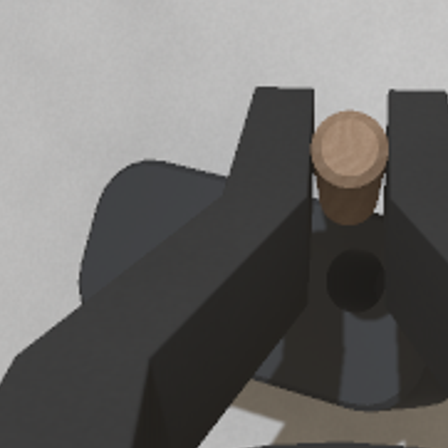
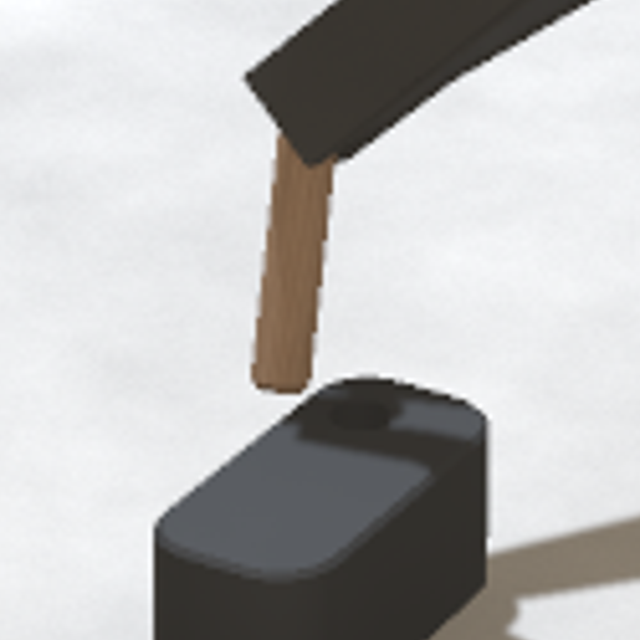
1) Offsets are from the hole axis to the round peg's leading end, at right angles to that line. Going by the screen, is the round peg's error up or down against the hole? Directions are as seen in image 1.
The error is up on the screen.
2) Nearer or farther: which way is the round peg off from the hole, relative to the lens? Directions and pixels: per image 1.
Farther
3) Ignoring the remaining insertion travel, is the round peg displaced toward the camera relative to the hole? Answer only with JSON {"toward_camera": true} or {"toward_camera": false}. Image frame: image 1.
{"toward_camera": false}
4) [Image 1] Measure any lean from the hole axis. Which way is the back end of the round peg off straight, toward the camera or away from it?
Toward the camera, by 21°.
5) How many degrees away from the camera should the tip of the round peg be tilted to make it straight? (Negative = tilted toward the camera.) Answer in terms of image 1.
-21°
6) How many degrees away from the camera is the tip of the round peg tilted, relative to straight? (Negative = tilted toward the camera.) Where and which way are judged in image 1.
21°
